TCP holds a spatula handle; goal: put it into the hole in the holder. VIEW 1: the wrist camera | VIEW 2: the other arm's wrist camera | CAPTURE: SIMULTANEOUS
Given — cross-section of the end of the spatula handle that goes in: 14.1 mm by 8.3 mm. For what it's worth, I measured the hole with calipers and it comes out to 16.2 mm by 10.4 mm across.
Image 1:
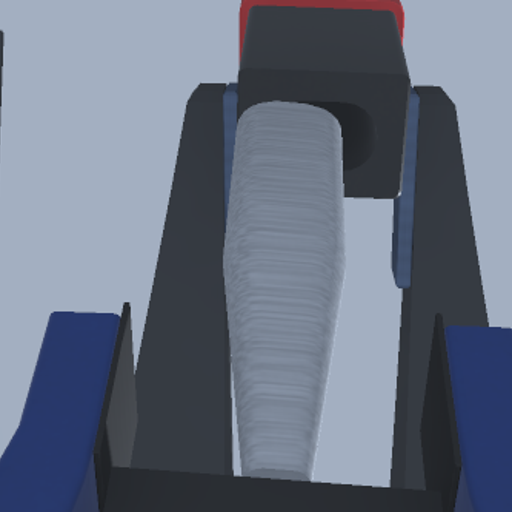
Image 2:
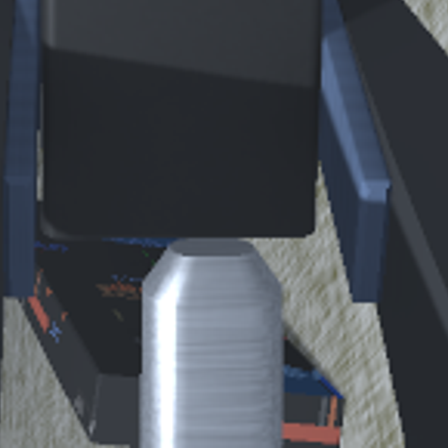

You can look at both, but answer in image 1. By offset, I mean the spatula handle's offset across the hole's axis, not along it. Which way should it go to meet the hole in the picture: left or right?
Right

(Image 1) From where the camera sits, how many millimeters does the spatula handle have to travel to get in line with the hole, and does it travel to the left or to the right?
4.5 mm, to the right

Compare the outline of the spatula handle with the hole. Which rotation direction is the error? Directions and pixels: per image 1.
Clockwise

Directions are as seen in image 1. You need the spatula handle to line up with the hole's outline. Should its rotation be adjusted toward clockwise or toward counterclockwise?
It should be adjusted toward counterclockwise.

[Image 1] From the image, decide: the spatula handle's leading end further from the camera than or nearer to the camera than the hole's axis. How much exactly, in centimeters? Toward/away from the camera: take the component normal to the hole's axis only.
Nearer, 0.57 cm

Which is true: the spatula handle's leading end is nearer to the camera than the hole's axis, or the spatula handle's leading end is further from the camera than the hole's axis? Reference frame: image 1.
Nearer

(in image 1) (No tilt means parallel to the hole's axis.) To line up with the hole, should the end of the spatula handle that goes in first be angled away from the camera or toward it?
away
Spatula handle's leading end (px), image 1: [289, 119]
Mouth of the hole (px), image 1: [321, 136]
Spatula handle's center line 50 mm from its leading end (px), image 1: [281, 345]
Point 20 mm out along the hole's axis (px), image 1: [322, 188]
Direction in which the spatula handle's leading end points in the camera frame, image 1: [0.01, -0.64, 0.77]
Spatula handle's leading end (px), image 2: [212, 247]
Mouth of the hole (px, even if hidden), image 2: [171, 189]
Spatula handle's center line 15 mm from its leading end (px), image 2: [211, 395]
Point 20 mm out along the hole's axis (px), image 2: [168, 379]
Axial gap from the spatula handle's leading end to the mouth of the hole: 0.91 cm
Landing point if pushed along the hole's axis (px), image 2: [213, 161]
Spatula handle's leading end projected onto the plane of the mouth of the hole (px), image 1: [290, 97]

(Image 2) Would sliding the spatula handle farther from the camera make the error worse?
Yes

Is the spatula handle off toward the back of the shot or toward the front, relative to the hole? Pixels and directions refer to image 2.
Toward the back
